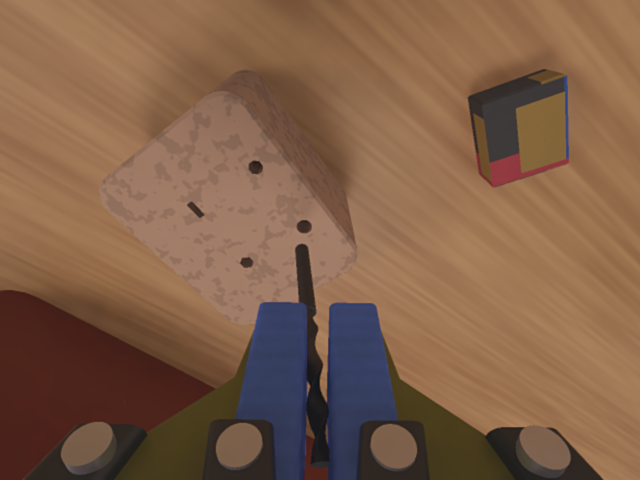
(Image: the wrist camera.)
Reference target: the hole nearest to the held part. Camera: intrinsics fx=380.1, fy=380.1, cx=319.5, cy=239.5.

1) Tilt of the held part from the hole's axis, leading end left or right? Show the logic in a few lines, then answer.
Leading end at (301, 248)
50 mm back along its center line: (320, 440)
If it were straight, that would be at (295, 441)
The difference has a component of 25.5 px right
At about 7.19 px/mm, that's 25.5 / 7.19 = 3.5 mm
Its rear end leans asin(3.5 / 50) = 4° that way, so its leading end points left
=> Left
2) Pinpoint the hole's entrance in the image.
(304, 226)
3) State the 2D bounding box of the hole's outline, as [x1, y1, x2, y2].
[296, 219, 312, 233]
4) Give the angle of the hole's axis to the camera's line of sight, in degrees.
29 degrees
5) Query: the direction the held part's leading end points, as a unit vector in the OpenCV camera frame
[-0.09, -0.52, 0.85]
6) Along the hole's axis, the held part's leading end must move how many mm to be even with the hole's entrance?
10.4 mm
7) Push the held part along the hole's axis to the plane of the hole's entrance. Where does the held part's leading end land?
(302, 228)
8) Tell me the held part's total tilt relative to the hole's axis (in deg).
4 degrees
